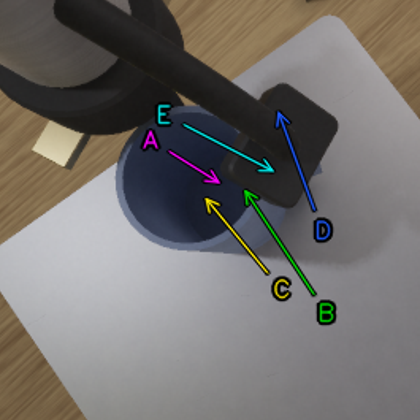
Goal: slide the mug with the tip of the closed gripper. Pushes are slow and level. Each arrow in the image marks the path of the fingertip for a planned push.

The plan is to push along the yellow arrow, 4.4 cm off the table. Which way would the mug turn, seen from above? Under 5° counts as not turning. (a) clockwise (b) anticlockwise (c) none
a
